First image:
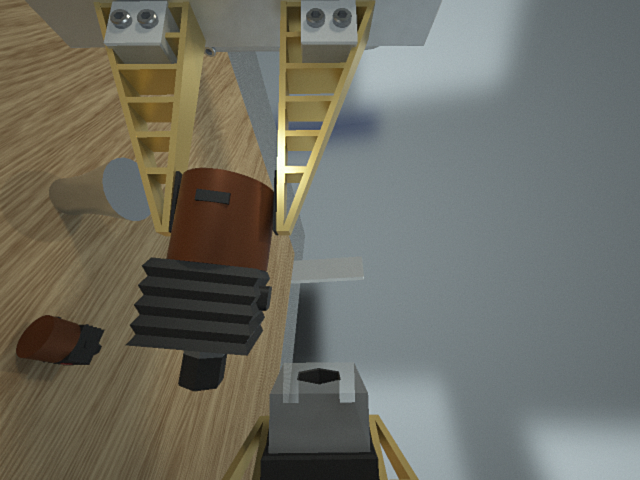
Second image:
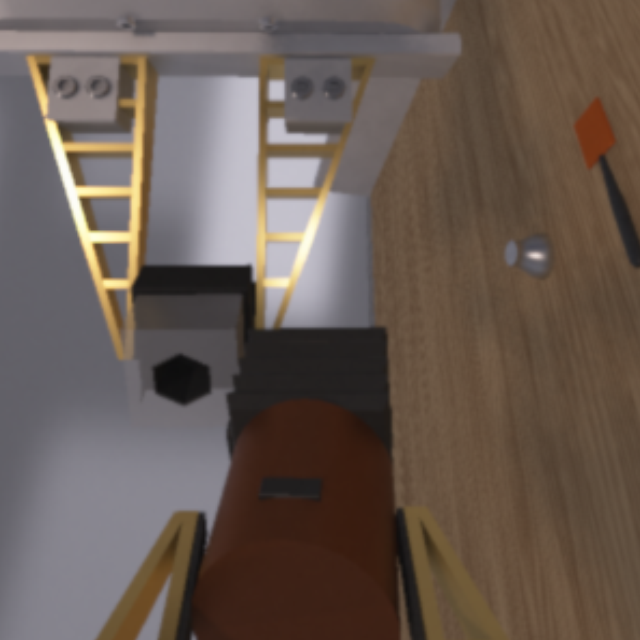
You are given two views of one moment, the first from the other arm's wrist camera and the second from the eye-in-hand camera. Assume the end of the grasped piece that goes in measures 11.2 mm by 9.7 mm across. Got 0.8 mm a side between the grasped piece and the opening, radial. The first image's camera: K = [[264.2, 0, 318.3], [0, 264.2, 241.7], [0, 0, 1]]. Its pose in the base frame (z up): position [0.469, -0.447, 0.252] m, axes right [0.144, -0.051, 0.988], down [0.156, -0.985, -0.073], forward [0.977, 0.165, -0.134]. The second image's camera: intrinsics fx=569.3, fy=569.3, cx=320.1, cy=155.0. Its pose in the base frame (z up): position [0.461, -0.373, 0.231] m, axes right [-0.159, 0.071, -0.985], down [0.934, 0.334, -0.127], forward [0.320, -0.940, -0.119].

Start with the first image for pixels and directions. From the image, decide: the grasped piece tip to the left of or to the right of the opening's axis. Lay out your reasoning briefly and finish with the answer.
Tip at (201, 383), opening at (318, 375)
Gap along the axis ≈ 0.7 mm
Pushed straight in, it lands at (201, 386)
Its miss has a component of 117.5 px to the left
Scale that way ≈ 3.74 px/mm
Offset = 117.5 / 3.74 = 31.4 mm
=> Left
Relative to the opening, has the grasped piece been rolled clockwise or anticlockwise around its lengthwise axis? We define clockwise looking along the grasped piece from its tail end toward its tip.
Anticlockwise
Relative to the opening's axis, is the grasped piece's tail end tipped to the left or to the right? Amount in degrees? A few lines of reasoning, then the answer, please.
Tip at (201, 383)
50 mm back along its center line: (231, 199)
If it were straight, that would be at (212, 198)
The difference has a component of 20.2 px to the right
At about 3.64 px/mm, that's 20.2 / 3.64 = 5.5 mm
Its tail end leans asin(5.5 / 50) = 6° that way, so its tip points to the left
=> 6° right
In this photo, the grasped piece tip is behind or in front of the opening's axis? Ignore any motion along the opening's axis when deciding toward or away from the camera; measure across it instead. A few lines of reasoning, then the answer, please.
The first image: tip at (201, 383), opening at (318, 375)
The second image: tip at (326, 352), opening at (182, 380)
Let g be the gap along the axis, d the offset away from the first image's camera, and s the offset to the right in the first image
s ≈ -31.4 mm
In the first image it looks -1.5 mm out along the axis: 0.95 g + 0.3 d + 0.06 s = -1.5
In the second image it looks 27.2 mm across the axis (right is positive): 0.47 d - 0.88 s = 27.2
Solving: g = 0.7 mm, d = -0.9 mm
=> In front
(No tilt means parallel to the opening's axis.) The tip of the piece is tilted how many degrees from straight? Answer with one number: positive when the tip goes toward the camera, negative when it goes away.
-2°
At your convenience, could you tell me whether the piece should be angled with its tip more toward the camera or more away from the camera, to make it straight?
Toward
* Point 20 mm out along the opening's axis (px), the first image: (318, 304)
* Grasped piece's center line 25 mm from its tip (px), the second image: (315, 449)
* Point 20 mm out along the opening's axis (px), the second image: (159, 458)
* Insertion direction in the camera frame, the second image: [-0.03, -0.33, 0.94]
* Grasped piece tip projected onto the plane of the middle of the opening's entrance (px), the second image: (326, 350)
